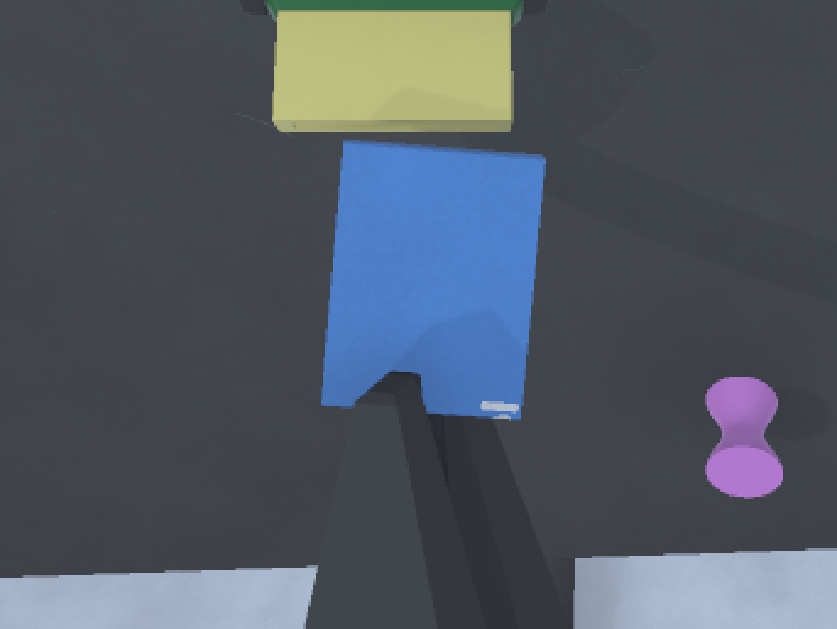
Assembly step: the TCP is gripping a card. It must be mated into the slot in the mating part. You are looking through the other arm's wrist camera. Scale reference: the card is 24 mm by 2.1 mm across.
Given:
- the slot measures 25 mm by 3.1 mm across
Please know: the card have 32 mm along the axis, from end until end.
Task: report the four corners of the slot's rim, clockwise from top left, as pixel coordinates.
(291, 123), (494, 123), (494, 128), (294, 128)
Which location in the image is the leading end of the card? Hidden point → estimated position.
(444, 148)
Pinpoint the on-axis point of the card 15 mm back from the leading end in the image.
(433, 271)
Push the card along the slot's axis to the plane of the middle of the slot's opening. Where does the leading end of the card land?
(444, 115)
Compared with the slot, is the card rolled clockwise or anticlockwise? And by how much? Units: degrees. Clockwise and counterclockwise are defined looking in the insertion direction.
3.2° clockwise
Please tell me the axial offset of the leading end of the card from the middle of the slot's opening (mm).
3.9
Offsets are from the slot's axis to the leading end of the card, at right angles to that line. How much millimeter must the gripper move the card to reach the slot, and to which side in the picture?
6.2 mm to the left
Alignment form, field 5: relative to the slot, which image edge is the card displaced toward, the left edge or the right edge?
Right edge
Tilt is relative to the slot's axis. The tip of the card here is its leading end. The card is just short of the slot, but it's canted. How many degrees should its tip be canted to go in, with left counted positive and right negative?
+4.4°
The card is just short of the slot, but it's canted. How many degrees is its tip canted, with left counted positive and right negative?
-4.4°
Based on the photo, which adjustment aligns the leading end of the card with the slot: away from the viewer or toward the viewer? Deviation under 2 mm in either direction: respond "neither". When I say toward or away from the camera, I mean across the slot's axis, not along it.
Away
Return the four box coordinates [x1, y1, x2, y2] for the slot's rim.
[291, 123, 494, 128]
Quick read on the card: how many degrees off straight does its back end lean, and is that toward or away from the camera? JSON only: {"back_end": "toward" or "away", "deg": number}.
{"back_end": "away", "deg": 23.0}
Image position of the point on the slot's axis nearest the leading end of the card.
(393, 157)
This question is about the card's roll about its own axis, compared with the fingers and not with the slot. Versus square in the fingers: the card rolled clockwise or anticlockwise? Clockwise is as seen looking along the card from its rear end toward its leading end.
Clockwise
